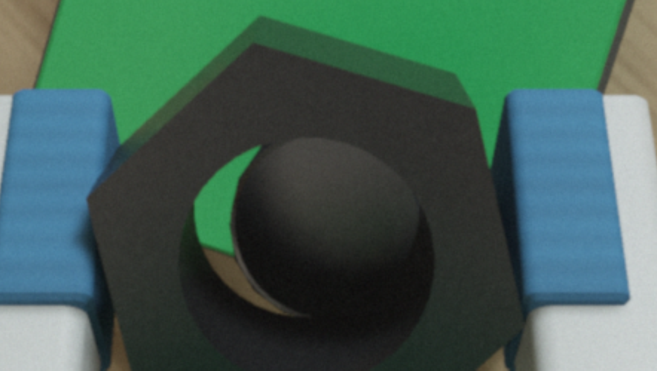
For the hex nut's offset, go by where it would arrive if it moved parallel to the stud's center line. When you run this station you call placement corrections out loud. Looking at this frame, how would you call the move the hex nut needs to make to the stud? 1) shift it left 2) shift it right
2

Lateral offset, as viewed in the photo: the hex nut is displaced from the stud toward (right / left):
Left

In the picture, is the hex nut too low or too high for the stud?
It's too high in the picture.

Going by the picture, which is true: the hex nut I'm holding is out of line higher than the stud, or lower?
higher

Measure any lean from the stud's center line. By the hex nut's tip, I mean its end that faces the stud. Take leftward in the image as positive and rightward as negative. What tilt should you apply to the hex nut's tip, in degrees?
-6°

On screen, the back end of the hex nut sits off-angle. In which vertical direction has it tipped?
Down
